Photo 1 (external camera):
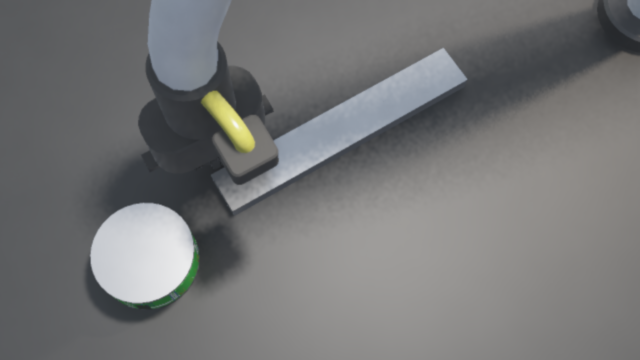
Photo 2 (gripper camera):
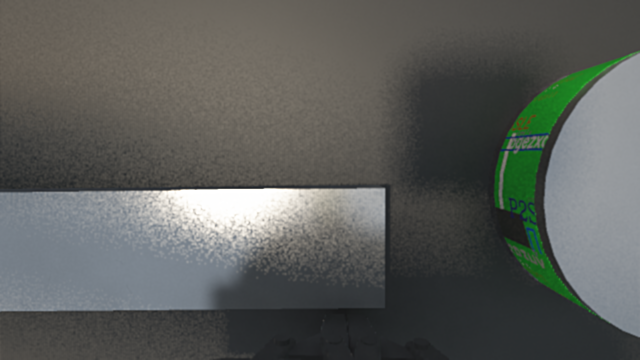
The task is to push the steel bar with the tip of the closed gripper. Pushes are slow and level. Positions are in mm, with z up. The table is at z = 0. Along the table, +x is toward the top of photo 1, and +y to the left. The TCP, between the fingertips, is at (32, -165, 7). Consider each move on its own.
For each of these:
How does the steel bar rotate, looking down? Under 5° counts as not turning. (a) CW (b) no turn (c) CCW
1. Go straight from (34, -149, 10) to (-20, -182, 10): c
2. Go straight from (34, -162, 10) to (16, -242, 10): c
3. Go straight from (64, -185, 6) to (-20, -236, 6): c
